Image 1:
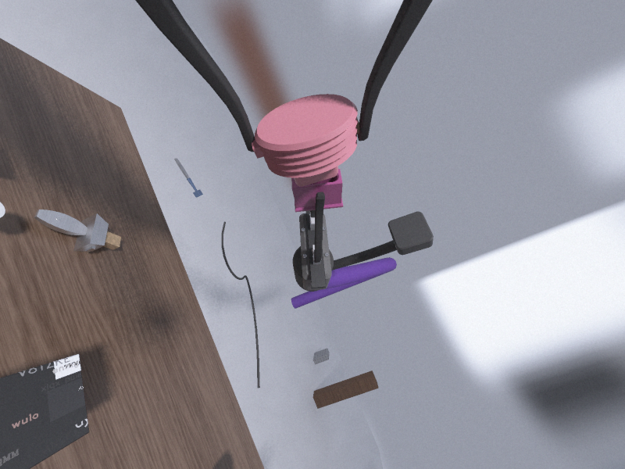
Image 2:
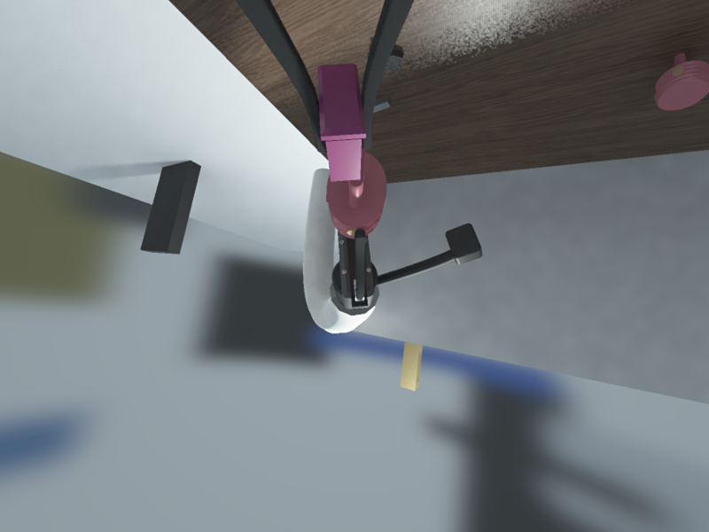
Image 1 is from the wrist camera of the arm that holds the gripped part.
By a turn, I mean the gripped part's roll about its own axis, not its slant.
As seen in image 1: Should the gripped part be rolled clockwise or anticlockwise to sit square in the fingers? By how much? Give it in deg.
clockwise, 9°
